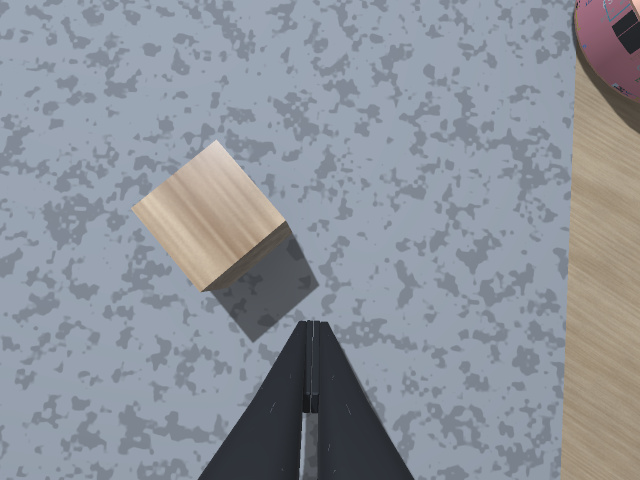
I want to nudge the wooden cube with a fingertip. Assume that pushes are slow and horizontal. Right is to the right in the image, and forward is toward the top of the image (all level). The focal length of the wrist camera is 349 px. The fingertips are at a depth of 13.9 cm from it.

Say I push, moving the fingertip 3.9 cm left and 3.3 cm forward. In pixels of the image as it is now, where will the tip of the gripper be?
(216, 246)

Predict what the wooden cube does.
It slides, and turns clockwise by about 30° (seen from above).
